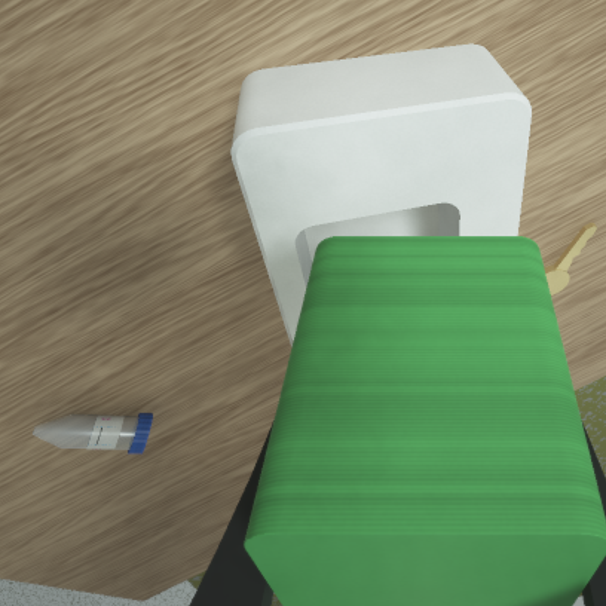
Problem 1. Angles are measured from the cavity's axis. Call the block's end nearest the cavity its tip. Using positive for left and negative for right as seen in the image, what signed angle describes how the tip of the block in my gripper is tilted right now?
-13.3°
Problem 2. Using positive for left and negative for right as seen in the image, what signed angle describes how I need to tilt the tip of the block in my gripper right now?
13.3°
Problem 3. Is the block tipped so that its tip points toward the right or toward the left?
Its tip points toward the right.
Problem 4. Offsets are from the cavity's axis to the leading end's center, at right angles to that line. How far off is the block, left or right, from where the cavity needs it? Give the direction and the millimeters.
10 mm right
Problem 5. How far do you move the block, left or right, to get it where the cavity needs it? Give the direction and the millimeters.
10 mm left
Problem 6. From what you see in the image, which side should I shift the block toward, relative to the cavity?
The left
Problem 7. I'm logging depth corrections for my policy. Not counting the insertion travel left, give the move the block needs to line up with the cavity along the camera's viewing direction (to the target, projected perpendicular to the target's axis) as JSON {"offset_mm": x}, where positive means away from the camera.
{"offset_mm": 27}
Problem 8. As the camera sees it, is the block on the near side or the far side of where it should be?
the near side
